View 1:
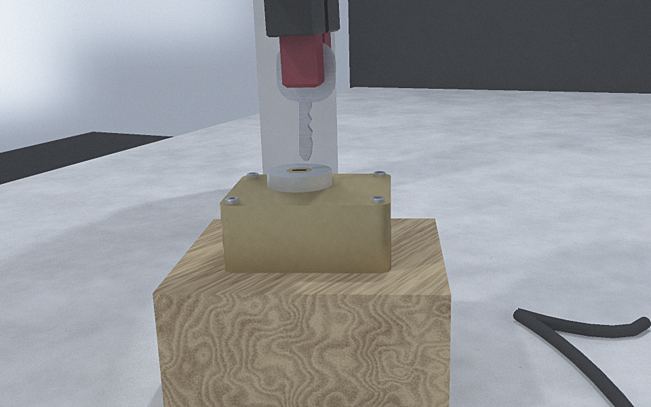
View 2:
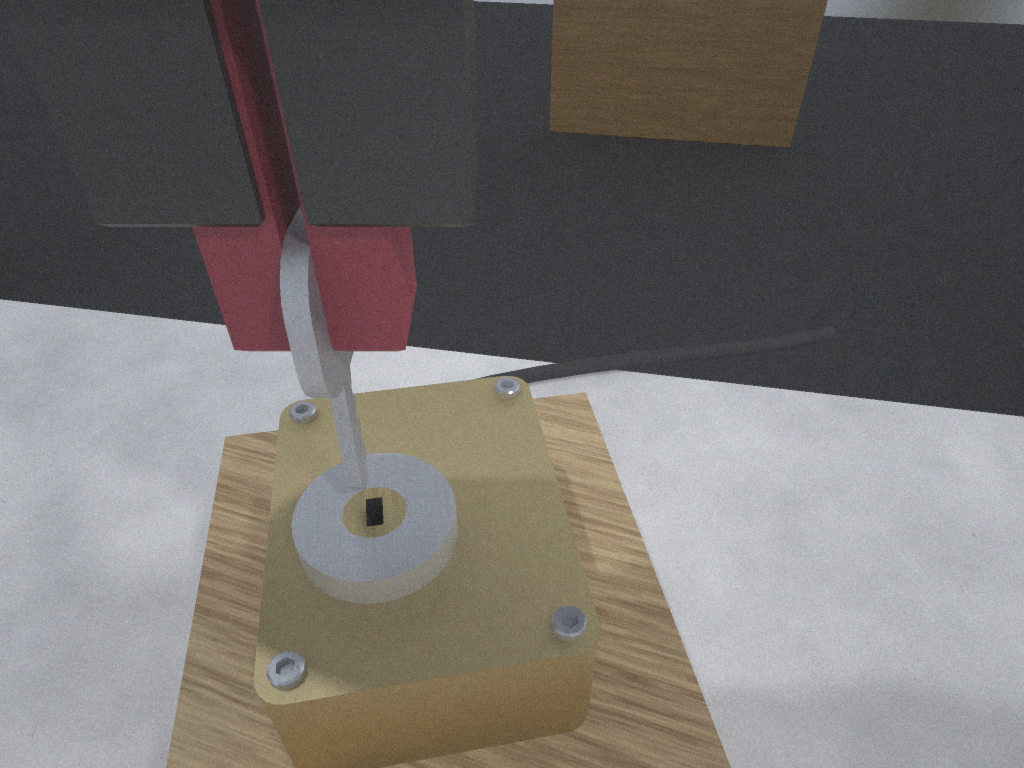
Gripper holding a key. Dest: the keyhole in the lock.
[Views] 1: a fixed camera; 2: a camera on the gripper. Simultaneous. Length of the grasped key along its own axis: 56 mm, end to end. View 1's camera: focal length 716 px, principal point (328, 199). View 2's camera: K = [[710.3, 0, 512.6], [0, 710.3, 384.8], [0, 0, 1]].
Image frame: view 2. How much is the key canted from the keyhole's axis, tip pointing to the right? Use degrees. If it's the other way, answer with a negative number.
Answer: -1.2
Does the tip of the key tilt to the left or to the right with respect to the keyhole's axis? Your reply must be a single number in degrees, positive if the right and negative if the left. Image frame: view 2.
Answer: -1.2
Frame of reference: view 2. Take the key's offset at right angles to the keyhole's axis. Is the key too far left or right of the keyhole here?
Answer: left
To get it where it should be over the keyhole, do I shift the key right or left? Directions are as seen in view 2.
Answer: right
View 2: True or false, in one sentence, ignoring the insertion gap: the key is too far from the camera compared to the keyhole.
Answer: True, it is too far from the camera.
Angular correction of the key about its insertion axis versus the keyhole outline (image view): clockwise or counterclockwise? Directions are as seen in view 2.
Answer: counterclockwise
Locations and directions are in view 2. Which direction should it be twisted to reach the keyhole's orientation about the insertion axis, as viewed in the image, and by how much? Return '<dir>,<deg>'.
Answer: counterclockwise,10.2
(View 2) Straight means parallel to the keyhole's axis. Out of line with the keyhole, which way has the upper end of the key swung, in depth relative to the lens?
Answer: Away from the lens
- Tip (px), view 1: (306, 160)
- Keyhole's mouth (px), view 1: (299, 170)
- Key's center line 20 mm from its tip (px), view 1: (306, 118)
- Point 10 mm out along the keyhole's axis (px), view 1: (298, 149)
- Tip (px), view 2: (360, 485)
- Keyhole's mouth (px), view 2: (374, 511)
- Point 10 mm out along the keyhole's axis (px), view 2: (367, 476)
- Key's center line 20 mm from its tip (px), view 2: (345, 405)
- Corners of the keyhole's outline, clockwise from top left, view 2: (365, 499), (382, 497), (383, 524), (366, 526)
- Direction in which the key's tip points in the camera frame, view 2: [-0.01, 0.78, 0.63]
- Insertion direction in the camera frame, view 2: [0.00, 0.76, 0.66]
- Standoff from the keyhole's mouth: 4 mm
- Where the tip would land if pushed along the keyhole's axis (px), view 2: (363, 500)
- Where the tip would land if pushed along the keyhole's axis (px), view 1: (306, 169)
